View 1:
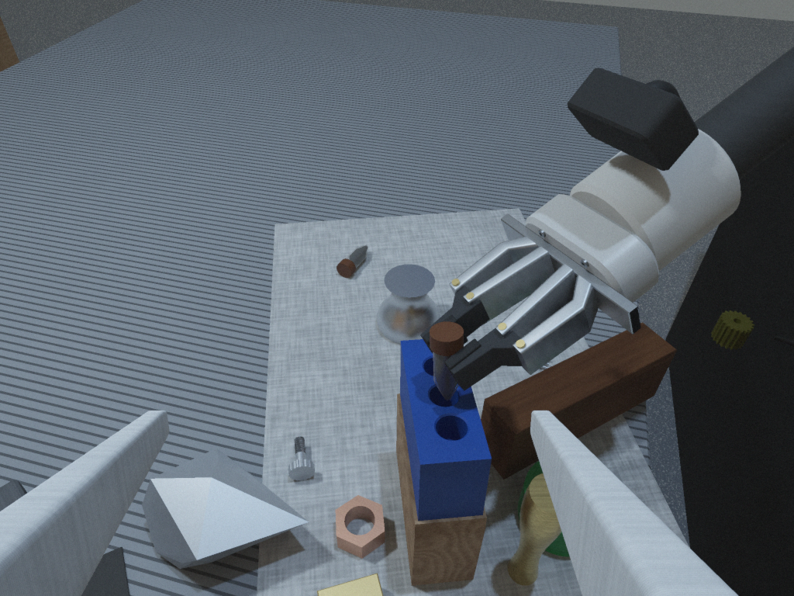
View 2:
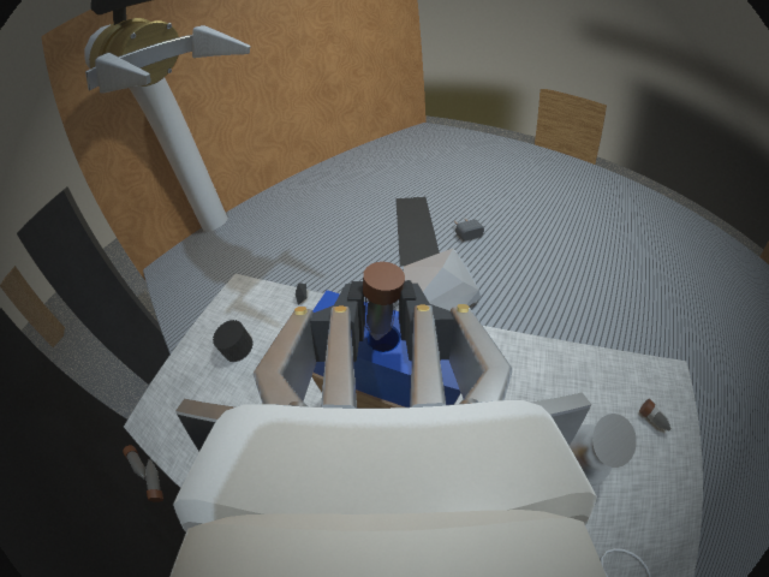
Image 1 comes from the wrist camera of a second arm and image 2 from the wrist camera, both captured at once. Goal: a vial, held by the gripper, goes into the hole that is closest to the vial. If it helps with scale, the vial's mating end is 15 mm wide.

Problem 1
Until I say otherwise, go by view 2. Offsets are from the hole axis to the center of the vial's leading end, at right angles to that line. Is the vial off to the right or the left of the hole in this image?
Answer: The left
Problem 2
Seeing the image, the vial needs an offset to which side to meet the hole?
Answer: The right
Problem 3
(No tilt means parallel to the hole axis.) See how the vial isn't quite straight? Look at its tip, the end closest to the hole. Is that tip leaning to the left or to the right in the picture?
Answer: Left
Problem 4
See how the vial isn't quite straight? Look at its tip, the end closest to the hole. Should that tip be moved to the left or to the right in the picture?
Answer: Right
